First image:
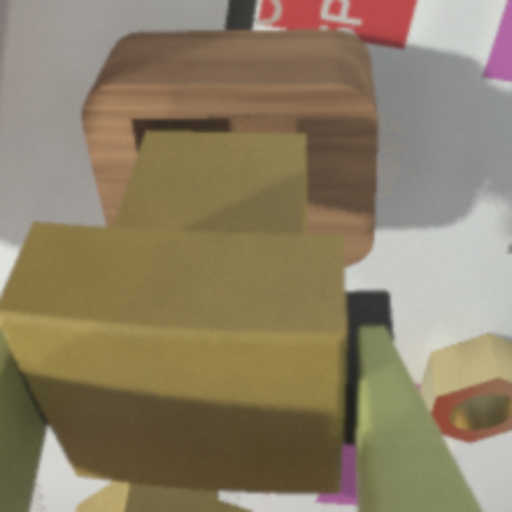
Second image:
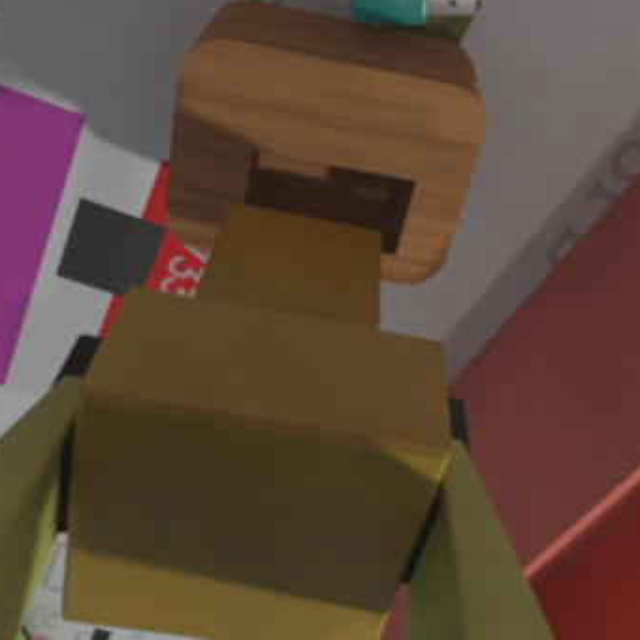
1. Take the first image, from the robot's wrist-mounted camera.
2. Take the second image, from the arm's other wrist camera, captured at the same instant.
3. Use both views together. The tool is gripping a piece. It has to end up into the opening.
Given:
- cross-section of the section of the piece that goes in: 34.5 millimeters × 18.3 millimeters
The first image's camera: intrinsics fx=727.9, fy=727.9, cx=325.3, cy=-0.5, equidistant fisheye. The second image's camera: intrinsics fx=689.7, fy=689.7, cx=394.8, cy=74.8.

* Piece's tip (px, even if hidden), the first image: (228, 162)
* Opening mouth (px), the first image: (216, 158)
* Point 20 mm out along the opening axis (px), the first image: (205, 213)
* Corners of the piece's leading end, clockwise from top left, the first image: (153, 132), (300, 134), (302, 191), (162, 187)
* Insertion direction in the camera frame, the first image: [0.00, -0.41, 0.91]
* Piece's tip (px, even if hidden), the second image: (299, 246)
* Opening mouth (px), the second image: (326, 205)
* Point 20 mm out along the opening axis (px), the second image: (318, 260)
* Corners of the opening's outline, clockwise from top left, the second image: (252, 150), (416, 181), (395, 255), (240, 228)
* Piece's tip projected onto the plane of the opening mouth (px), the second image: (304, 221)
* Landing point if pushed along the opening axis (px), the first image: (233, 138)
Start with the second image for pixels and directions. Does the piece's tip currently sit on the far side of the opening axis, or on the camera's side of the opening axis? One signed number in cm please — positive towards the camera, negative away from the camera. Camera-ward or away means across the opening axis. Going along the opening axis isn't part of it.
-0.57
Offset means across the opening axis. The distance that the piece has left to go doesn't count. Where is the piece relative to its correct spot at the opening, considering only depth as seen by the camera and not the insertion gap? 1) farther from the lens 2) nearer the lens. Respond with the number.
1
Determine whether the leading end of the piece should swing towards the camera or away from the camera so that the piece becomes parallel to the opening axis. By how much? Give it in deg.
1° towards
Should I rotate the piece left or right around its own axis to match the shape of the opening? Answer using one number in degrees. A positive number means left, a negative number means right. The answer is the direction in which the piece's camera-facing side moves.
1
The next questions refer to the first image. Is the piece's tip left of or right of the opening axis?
Right
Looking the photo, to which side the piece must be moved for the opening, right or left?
Left
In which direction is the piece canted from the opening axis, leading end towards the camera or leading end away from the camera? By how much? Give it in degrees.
1° towards
